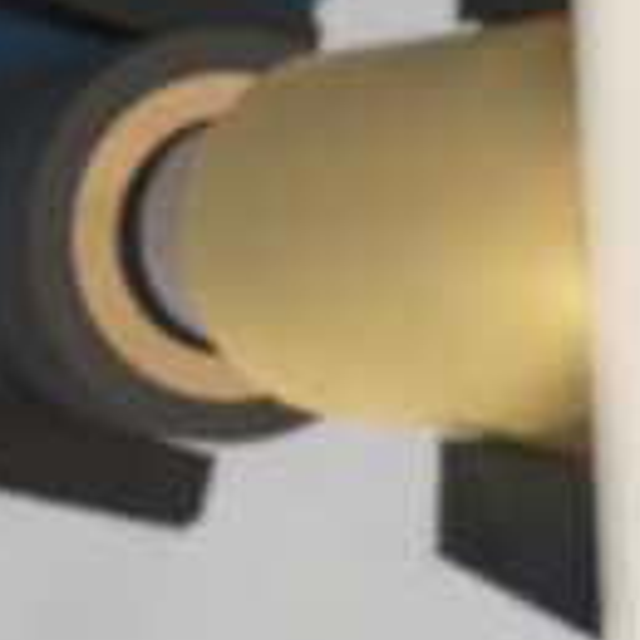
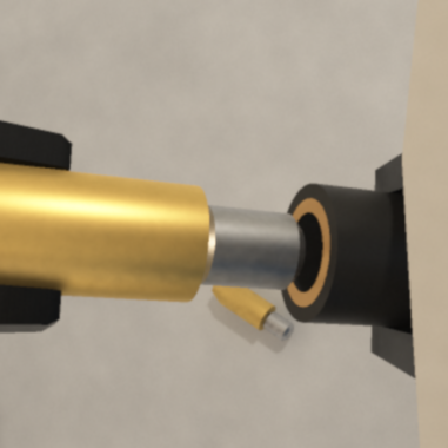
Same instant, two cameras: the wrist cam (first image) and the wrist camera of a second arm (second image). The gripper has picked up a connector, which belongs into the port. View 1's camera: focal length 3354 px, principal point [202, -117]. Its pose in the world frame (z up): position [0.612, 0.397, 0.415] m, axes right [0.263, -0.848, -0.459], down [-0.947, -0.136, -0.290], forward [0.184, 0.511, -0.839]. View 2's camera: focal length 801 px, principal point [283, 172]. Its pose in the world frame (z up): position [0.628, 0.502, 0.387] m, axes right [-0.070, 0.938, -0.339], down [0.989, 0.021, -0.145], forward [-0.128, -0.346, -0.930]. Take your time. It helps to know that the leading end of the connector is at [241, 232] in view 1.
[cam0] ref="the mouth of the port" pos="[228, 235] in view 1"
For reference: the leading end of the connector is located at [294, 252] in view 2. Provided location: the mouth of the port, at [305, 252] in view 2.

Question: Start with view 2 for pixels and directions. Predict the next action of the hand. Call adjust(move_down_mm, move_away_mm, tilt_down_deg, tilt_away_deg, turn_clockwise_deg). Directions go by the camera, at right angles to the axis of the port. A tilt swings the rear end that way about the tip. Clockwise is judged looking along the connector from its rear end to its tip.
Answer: adjust(-0.1, 0.1, 0, 0, 0)
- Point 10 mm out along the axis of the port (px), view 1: [305, 235]
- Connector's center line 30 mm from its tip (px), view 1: [511, 231]
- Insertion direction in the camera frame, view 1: [-0.31, 0.10, 0.95]
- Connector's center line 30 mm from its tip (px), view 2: [58, 232]
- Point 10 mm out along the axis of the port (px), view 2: [234, 246]
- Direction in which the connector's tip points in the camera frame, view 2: [0.92, 0.11, 0.38]
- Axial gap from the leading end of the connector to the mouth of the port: 1.7 mm
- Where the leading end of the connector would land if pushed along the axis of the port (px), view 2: [305, 253]
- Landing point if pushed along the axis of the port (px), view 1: [228, 232]
